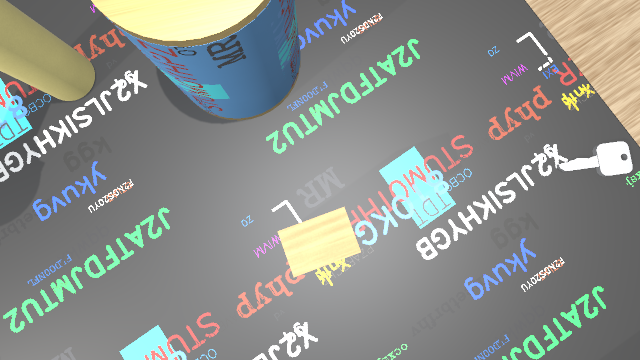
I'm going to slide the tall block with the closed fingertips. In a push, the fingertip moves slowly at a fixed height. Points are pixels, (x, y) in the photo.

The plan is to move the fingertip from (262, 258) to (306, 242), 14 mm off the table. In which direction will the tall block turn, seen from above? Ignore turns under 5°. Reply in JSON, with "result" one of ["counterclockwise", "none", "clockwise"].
{"result": "none"}

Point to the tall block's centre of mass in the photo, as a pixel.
(319, 239)
